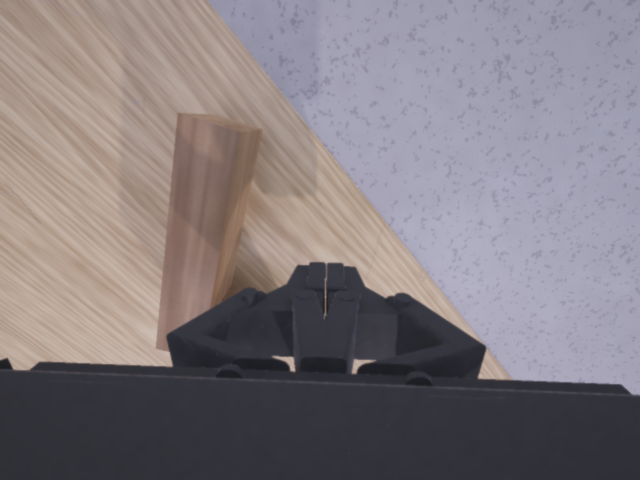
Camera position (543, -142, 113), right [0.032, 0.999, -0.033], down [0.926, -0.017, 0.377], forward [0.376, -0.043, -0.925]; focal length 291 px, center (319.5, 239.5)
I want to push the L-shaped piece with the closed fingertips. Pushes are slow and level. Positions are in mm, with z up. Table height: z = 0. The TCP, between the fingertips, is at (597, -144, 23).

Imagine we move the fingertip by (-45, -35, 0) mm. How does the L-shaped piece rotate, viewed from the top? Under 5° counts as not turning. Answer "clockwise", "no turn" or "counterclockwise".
counterclockwise

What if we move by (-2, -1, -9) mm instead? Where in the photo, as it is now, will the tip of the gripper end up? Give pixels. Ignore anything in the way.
(324, 267)

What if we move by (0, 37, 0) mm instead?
(431, 284)
